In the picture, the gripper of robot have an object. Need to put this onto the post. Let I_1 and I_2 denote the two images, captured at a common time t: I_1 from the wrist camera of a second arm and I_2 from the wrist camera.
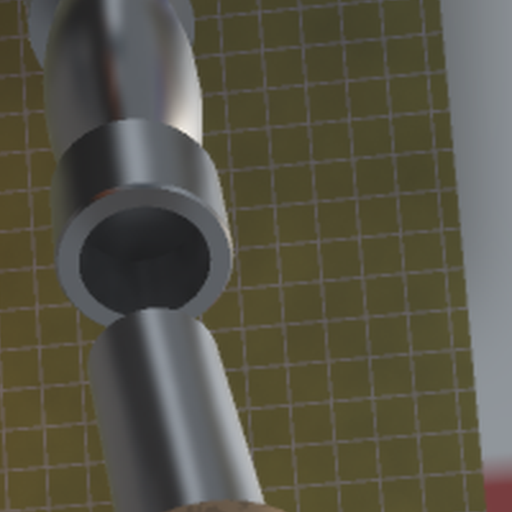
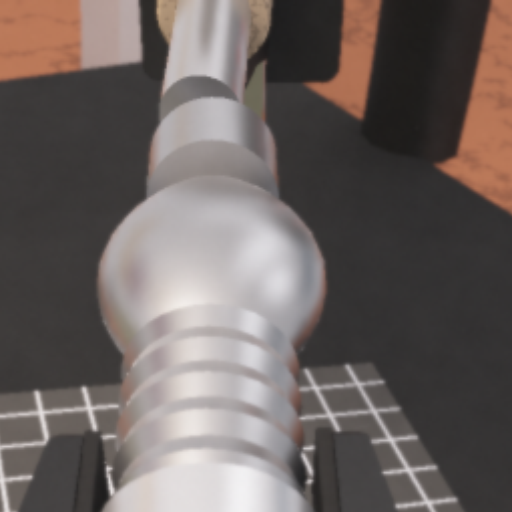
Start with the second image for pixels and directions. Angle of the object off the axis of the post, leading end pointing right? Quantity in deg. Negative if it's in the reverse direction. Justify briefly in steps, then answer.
Leading end at (213,157)
50 mm back along its center line: (209,425)
If it were straight, that would be at (180,447)
The difference has a component of 25.6 px right
At about 9.97 px/mm, that's 25.6 / 9.97 = 2.6 mm
Its back end leans asin(2.6 / 50) = 3° that way, so its leading end points left
Answer: -3
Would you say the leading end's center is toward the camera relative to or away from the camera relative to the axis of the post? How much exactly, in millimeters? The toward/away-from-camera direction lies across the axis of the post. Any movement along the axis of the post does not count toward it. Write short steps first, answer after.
The second image: leading end at (213,157), post at (200,115)
The first image: leading end at (145,264), post at (153,364)
Let g be the gap along the axis, d the offset away from the second image's camera, and s the offset to the right in the second image
s ≈ 2.4 mm
In the second image it looks 4.8 mm out along the axis: 0.53 g + 0.85 d - 0.01 s = 4.8
In the first image it looks 1.5 mm across the axis (right is positive): -1.0 d - 0.02 s = 1.5
Solving: g = 11.6 mm, d = -1.5 mm
Answer: toward, 1.5 mm
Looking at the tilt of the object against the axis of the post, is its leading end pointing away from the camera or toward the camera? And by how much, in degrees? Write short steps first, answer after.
If it were straight, the object would be seen about 34° from end-on
It's seen about 30° from end-on
Its back end leans 34 - 30 = 4° toward the camera, so its leading end points away from the camera
Answer: away, 4°
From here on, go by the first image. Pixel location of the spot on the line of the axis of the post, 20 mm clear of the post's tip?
(122,240)
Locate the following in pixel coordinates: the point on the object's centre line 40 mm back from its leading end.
(114,41)
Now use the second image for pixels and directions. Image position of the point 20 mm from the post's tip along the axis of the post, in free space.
(189,204)
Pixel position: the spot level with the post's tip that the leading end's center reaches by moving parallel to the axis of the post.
(218,107)
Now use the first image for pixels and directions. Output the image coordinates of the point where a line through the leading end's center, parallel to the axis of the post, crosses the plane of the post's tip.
(164,338)
